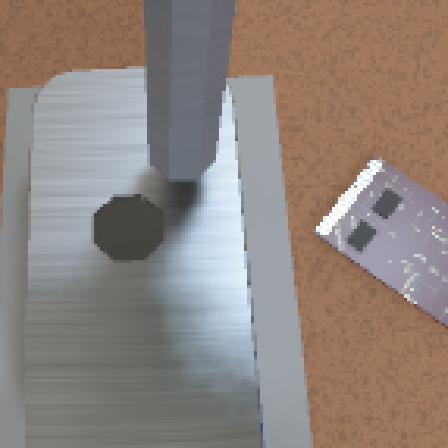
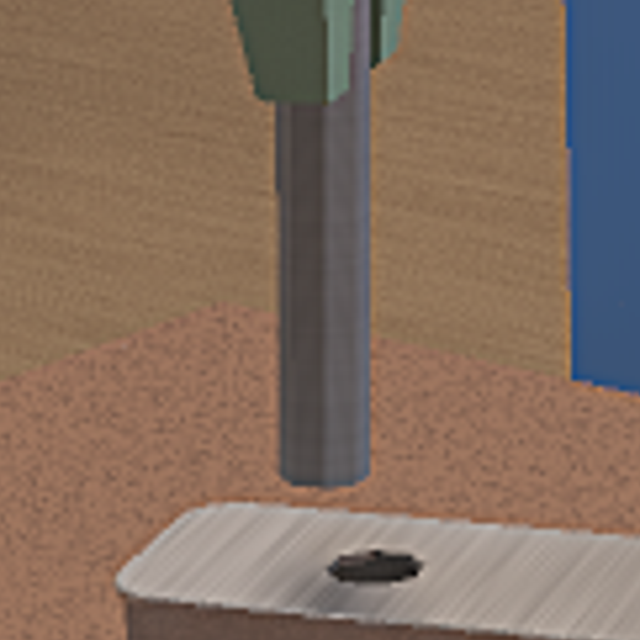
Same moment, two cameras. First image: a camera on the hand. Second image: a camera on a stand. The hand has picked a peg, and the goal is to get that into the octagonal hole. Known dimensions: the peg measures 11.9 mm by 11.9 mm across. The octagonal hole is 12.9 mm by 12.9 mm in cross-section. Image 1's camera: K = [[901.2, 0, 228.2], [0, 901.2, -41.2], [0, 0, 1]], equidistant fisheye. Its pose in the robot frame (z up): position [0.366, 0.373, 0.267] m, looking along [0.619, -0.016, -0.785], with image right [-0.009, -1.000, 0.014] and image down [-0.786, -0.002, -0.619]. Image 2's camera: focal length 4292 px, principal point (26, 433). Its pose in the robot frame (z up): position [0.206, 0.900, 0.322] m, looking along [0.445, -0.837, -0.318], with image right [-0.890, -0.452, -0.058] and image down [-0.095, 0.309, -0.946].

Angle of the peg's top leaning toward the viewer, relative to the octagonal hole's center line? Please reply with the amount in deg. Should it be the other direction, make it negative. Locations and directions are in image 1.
+1
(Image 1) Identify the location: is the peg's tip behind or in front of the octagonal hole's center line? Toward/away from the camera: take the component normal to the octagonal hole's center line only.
Behind
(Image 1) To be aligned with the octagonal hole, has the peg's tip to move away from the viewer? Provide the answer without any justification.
No
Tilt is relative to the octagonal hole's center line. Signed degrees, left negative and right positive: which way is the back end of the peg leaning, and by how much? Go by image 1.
+3°
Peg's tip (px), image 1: (181, 149)
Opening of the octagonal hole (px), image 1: (128, 227)
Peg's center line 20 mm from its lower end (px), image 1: (184, 95)
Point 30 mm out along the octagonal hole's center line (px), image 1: (111, 156)
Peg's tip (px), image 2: (323, 475)
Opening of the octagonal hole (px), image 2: (375, 567)
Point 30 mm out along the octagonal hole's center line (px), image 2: (368, 360)
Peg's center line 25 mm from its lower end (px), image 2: (323, 303)
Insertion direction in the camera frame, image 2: [0.06, 0.95, 0.32]
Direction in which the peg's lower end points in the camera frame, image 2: [0.02, 0.96, 0.28]
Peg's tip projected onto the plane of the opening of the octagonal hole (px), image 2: (326, 535)
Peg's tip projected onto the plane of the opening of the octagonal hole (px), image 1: (183, 170)
